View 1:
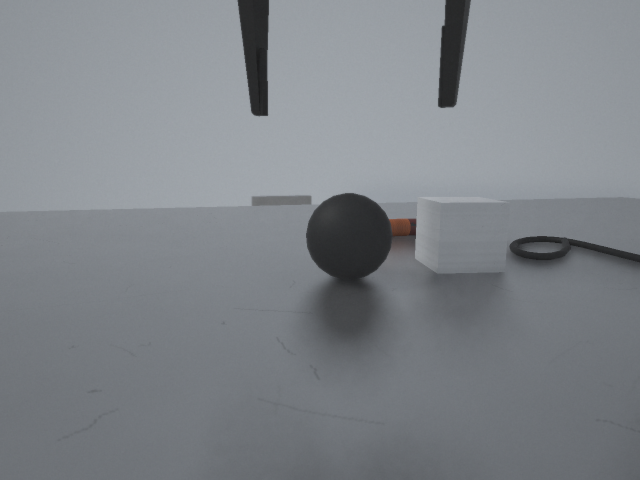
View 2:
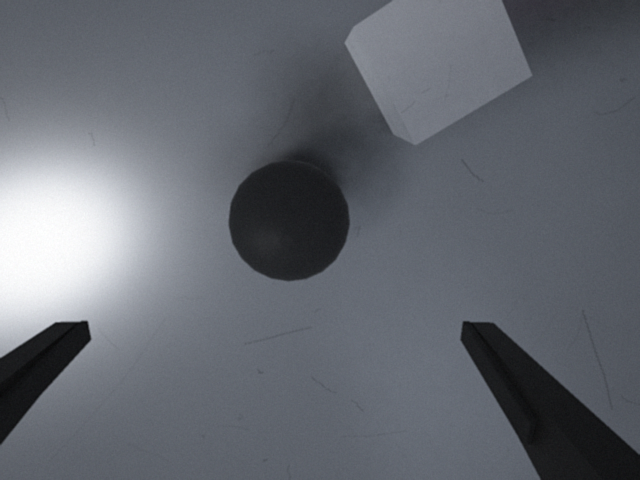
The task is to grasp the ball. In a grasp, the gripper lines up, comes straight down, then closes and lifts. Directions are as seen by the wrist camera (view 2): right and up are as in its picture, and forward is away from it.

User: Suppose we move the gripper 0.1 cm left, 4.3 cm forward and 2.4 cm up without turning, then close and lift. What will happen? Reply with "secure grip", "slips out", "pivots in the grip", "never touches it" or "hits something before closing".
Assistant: slips out

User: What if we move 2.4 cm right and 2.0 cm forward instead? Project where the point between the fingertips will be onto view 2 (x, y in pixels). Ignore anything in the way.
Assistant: [359, 316]

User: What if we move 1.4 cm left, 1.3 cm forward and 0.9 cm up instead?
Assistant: [233, 289]

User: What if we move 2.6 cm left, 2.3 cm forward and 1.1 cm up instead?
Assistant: [203, 281]

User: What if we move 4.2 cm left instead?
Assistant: [119, 329]
